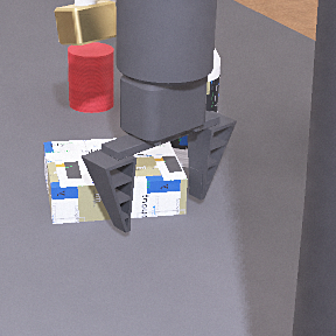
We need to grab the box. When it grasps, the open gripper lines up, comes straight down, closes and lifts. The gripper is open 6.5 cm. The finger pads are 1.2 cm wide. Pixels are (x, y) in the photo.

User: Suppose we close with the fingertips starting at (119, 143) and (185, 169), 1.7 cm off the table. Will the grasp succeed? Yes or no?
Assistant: No
